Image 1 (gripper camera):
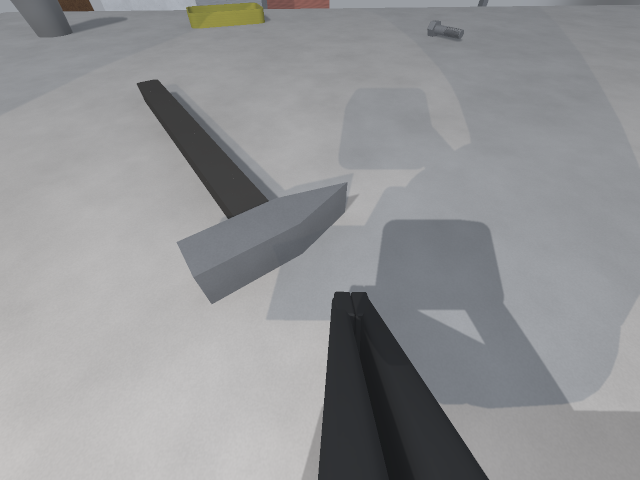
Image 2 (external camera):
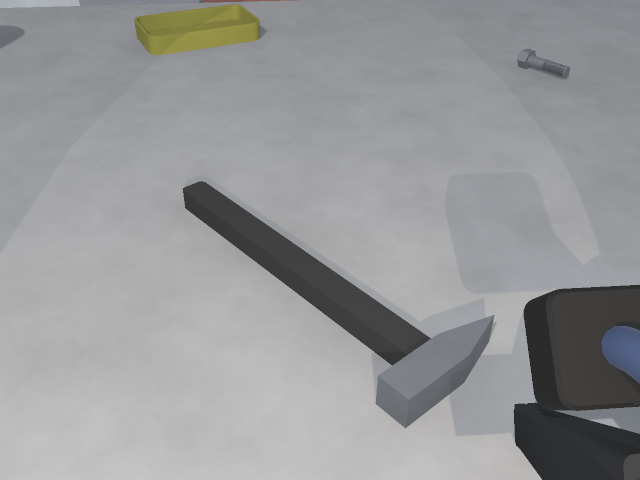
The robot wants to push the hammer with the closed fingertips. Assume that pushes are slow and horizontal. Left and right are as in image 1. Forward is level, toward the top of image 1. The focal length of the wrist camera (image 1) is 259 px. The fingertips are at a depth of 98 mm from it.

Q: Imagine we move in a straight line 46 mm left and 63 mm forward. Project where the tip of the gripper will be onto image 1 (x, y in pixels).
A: (255, 206)

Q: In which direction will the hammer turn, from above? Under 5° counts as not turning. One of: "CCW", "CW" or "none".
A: CCW
